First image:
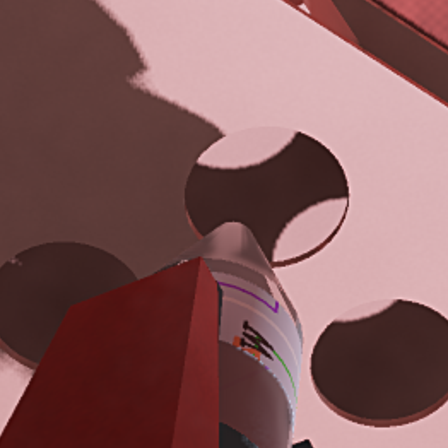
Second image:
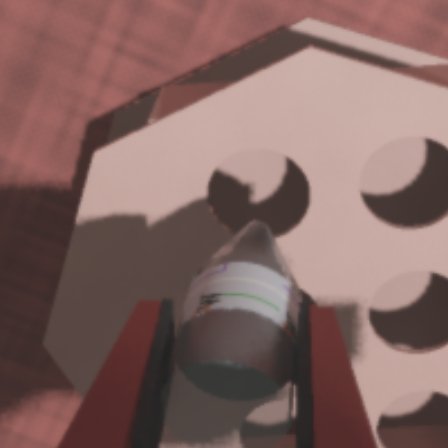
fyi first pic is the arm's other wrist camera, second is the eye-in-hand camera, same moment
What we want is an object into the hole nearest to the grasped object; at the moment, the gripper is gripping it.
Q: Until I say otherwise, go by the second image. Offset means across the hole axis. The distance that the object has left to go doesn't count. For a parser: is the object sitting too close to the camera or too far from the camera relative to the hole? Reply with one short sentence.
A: It is too far from the camera.
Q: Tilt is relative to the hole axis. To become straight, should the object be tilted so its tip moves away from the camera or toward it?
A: It should be tilted so its tip moves away from the camera.
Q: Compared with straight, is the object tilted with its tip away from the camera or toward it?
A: It's tilted with its tip toward the camera.
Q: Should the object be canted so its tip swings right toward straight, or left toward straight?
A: Left
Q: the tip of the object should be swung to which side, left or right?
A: left
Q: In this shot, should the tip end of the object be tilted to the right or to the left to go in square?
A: It should be tilted to the left.
